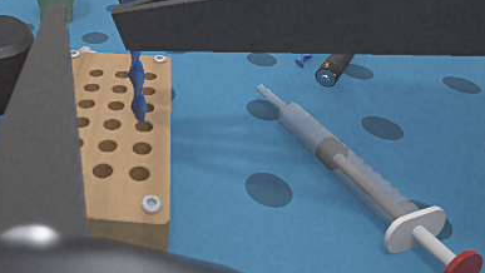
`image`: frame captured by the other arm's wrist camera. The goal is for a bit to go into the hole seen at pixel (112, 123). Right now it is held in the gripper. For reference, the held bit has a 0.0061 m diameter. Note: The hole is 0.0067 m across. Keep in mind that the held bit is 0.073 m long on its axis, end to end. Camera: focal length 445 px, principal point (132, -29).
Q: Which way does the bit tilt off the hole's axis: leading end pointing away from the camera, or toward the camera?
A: Away

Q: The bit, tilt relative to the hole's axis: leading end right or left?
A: Right

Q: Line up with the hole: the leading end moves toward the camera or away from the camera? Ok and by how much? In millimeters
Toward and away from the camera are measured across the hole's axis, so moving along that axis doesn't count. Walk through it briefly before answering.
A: Leading end at (139, 117), hole at (112, 123)
Gap along the axis ≈ 0.8 mm
Pushed straight in, it lands at (139, 119)
Its miss has a component of 5.0 px away from the camera
Scale that way ≈ 1.63 px/mm
Offset = 5.0 / 1.63 = 3.1 mm
Answer: Toward, 3.1 mm
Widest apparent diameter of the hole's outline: 18 px
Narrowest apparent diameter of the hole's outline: 11 px
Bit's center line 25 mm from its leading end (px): (135, 65)
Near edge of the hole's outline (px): (111, 129)
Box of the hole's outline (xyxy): [103, 118, 121, 129]
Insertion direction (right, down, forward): [-0.02, 0.95, 0.30]
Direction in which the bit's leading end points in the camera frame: [0.06, 0.89, 0.45]
